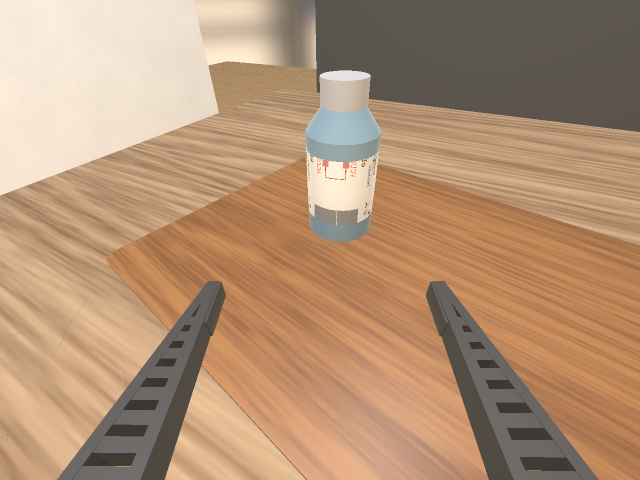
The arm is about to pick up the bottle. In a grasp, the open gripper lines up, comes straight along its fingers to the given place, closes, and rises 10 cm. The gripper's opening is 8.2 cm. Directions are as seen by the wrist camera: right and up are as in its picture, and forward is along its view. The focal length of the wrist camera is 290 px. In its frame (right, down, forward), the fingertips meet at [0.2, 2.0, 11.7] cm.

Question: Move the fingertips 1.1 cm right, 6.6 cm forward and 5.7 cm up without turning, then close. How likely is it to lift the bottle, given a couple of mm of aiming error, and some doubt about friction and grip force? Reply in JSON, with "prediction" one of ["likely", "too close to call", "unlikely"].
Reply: {"prediction": "unlikely"}

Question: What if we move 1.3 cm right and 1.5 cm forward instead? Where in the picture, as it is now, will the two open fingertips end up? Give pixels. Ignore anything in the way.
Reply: [262, 282] and [444, 282]

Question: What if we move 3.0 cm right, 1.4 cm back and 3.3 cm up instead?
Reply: [295, 202] and [527, 201]
